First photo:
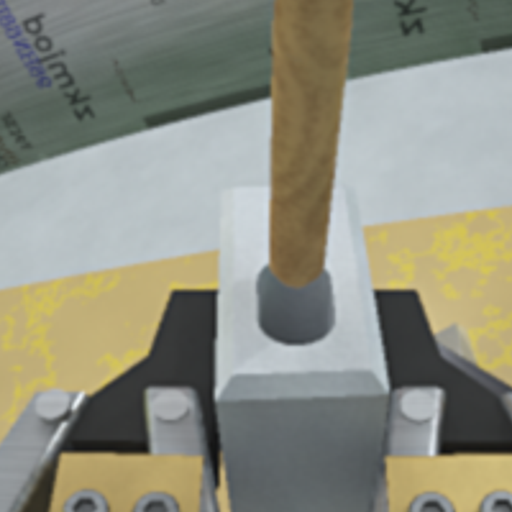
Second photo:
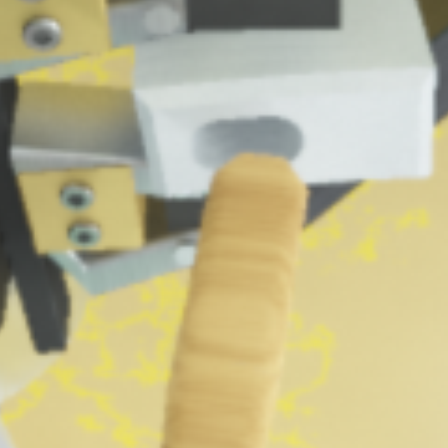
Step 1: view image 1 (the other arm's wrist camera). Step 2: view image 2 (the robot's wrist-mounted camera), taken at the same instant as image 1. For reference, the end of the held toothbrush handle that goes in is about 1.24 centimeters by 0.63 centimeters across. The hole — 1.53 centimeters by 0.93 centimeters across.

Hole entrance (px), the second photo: (246, 144)
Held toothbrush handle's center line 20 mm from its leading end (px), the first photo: (305, 138)
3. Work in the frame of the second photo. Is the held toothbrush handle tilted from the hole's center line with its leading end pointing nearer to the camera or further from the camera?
Nearer
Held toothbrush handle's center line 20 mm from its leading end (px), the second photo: (242, 281)
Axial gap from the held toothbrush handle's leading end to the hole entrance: 4.2 mm
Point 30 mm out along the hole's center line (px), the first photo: (295, 75)
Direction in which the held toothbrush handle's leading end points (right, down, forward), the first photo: [-0.03, 0.51, 0.86]
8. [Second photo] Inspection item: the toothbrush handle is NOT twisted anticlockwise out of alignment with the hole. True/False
True
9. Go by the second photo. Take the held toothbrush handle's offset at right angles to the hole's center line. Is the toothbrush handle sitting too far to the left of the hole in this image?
No
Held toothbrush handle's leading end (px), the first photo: (296, 262)
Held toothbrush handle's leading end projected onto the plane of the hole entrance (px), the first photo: (296, 287)
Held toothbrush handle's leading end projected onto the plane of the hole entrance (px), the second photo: (260, 144)
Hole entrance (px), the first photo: (295, 298)
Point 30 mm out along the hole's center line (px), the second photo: (259, 314)
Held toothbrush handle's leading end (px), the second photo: (262, 165)
